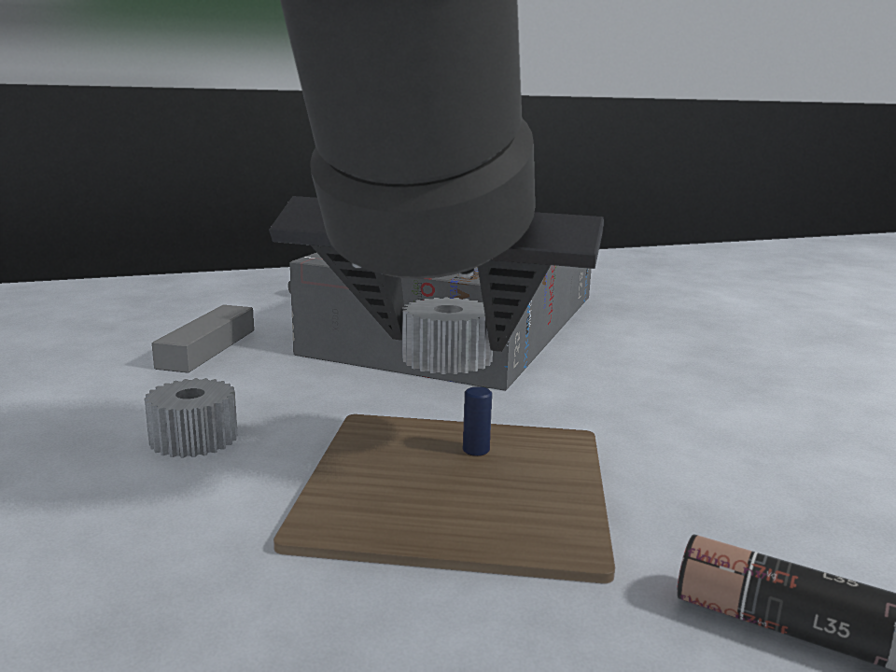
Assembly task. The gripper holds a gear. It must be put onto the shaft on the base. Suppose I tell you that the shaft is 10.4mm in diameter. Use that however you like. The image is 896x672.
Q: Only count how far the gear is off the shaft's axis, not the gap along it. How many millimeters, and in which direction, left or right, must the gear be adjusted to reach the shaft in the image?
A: 11.9 mm, right

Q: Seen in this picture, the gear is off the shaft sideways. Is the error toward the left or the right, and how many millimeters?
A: Toward the left, 11.9 mm

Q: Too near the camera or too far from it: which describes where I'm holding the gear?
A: Too far from it.

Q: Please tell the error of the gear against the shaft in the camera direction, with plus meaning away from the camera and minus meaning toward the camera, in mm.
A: +3.9 mm
